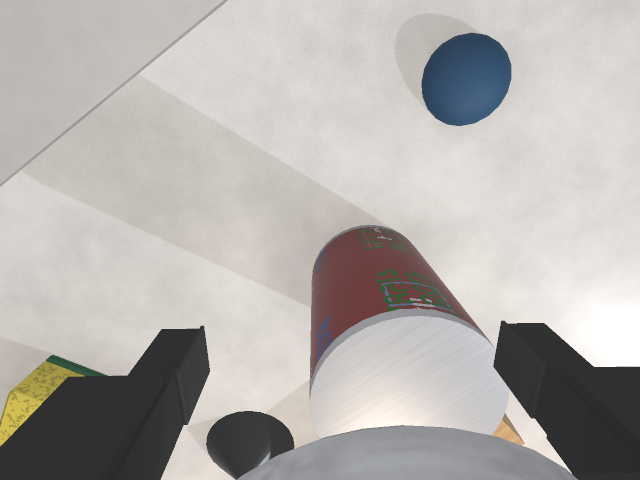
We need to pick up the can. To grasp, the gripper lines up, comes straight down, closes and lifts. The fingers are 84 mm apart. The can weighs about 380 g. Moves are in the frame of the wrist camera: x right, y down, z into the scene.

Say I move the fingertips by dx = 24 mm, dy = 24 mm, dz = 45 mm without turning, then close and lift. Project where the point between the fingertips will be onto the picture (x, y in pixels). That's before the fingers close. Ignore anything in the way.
(399, 371)

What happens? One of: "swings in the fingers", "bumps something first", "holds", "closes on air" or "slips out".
holds

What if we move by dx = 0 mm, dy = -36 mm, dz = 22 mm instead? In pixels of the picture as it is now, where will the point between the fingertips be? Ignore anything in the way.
(346, 225)

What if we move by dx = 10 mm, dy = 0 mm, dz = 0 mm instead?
(388, 346)
